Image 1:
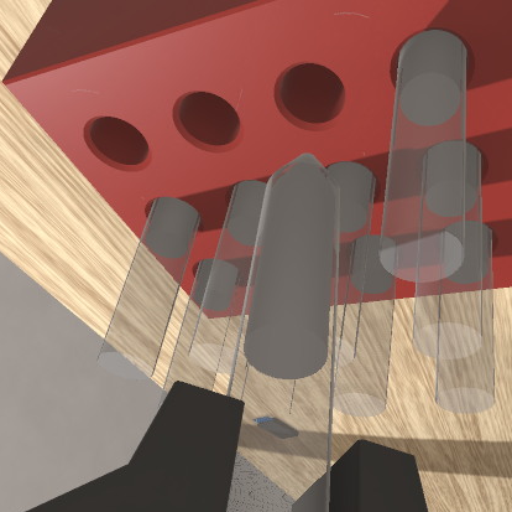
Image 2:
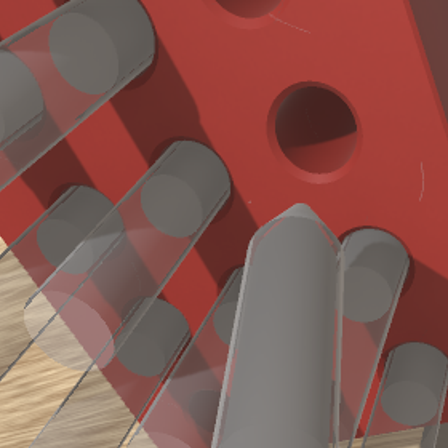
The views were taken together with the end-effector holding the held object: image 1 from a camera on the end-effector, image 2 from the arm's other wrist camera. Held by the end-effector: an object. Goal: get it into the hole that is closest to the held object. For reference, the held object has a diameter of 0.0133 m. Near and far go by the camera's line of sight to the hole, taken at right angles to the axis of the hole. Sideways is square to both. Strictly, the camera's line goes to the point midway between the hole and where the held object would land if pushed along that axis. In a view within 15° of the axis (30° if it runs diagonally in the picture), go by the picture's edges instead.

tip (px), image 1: (307,161)
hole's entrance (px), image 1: (312,98)
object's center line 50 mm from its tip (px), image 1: (284,363)
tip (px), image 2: (300,213)
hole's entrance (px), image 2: (314,134)
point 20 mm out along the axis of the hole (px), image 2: (280,188)
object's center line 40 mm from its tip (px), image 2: (280,406)
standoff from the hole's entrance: 23 mm
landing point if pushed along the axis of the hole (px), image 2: (336,148)
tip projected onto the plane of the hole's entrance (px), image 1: (322,83)
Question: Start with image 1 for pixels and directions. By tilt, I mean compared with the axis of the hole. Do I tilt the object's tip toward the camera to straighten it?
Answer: Yes.
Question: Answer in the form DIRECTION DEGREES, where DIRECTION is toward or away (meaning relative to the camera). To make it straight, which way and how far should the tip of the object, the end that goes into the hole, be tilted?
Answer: toward 12
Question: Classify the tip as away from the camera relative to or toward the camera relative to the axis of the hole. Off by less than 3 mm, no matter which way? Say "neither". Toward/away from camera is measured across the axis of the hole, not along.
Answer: toward
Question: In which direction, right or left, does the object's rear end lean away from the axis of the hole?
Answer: right
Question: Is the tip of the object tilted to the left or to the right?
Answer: The tip is tilted to the left.
